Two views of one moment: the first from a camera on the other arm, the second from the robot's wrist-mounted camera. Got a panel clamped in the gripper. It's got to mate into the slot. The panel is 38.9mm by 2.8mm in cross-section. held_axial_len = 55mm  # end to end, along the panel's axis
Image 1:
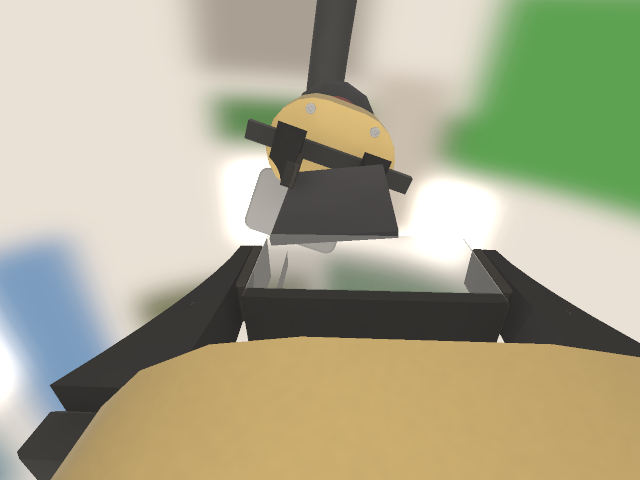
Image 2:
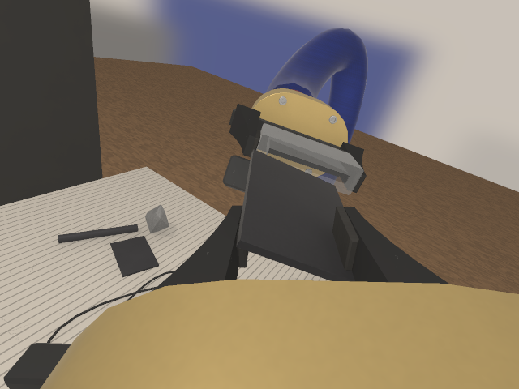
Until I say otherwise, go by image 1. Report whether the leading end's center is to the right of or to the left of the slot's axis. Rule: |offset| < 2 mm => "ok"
Left

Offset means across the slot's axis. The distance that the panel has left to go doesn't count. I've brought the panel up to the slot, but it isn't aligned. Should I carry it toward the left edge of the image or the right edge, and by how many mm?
The right edge, 8 mm

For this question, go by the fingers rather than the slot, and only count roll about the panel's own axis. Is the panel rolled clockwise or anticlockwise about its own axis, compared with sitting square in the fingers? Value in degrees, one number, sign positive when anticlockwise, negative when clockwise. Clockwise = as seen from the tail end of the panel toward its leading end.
-25

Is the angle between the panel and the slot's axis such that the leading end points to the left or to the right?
Left

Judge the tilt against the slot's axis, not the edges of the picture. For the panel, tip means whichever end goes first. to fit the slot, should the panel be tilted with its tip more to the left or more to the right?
right

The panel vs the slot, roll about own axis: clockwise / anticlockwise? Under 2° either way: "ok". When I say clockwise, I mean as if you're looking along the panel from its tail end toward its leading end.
Clockwise

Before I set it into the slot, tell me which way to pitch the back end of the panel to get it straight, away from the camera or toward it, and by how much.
Away from the camera by 5°

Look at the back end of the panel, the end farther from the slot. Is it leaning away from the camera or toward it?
Toward it
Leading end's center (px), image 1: (332, 238)
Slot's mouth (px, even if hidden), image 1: (363, 259)
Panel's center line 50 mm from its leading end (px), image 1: (337, 175)
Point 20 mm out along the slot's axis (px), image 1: (359, 226)
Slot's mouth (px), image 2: (308, 166)
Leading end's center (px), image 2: (294, 170)
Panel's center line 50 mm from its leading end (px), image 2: (307, 256)
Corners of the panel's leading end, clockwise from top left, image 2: (253, 148), (334, 185), (331, 190), (251, 154)
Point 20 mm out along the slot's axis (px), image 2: (315, 184)
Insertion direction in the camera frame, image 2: [0.03, -0.47, 0.88]
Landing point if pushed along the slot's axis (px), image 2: (292, 160)
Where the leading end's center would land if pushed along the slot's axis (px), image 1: (331, 259)
